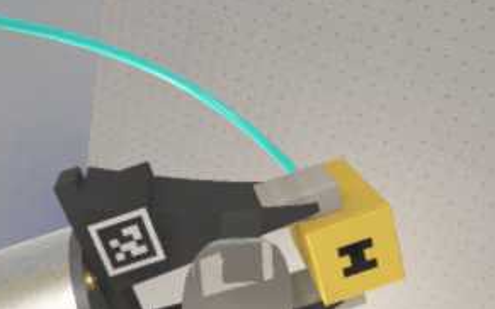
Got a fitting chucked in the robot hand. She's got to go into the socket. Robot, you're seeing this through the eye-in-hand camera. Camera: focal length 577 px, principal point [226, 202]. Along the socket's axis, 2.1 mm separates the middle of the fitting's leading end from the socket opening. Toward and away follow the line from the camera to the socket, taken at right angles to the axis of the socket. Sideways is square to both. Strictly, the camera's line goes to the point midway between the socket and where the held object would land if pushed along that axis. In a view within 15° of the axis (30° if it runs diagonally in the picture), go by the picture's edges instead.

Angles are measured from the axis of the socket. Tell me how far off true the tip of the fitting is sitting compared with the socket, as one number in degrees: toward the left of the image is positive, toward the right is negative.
-9°

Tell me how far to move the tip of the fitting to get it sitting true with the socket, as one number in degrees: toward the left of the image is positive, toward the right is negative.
9°

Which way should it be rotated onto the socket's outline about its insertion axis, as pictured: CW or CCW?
CCW

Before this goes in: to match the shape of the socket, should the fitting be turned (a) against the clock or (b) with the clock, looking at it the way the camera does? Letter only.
a

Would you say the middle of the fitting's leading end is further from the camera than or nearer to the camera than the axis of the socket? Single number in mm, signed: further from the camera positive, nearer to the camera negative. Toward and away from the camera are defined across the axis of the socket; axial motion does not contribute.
-25.8

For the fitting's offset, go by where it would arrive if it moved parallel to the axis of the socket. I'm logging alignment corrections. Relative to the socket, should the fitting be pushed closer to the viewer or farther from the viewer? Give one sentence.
It should be pushed farther from the viewer.

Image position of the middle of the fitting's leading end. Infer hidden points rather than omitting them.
[242, 226]

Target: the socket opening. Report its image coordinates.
[357, 257]

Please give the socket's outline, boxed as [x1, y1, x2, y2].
[338, 238, 377, 276]

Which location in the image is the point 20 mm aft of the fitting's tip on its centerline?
[241, 267]

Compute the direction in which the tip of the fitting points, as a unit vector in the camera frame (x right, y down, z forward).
[0.03, -0.42, 0.91]

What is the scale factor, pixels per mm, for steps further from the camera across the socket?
3.1

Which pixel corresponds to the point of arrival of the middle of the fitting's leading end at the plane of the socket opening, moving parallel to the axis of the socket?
[241, 223]

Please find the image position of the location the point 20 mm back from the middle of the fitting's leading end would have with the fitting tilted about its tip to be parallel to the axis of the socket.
[255, 264]

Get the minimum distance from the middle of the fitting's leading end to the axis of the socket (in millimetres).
34.3
